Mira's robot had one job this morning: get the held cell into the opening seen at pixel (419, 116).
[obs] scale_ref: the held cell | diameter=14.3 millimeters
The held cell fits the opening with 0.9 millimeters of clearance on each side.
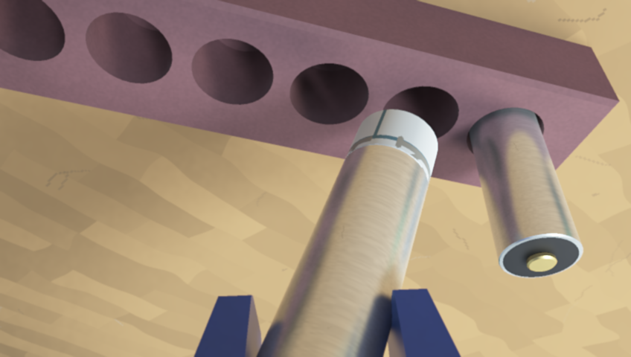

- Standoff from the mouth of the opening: 17.0 mm
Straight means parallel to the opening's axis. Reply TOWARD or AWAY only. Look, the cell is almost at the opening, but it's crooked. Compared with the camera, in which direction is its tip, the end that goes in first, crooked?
AWAY
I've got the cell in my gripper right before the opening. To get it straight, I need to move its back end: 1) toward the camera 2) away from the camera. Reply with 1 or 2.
2
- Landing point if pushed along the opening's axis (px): (391, 81)
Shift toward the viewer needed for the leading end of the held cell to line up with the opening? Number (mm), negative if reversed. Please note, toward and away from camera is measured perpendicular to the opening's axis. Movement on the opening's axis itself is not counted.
-10.4
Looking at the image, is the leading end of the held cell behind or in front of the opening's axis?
In front
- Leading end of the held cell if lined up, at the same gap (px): (428, 176)
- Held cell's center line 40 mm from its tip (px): (328, 335)
